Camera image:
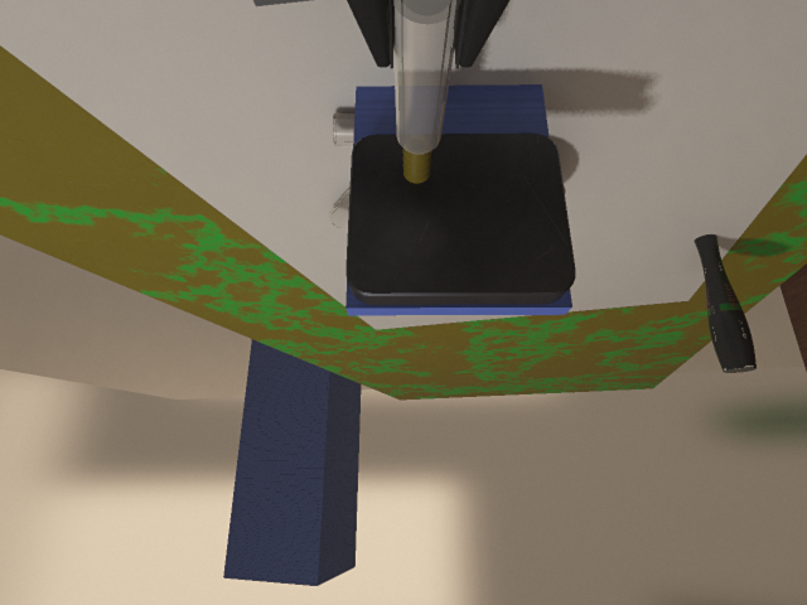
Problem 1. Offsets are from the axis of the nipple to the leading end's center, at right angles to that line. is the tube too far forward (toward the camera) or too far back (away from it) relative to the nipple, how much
too far forward, 1.3 mm
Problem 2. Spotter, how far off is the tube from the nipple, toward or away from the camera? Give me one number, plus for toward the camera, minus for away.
+1.3 mm
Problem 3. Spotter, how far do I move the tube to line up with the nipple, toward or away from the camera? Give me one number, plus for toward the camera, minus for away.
-1.3 mm
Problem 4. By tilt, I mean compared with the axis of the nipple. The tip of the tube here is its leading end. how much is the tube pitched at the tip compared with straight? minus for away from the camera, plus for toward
-10.7°
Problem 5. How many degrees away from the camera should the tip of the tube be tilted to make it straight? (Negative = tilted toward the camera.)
-10.7°
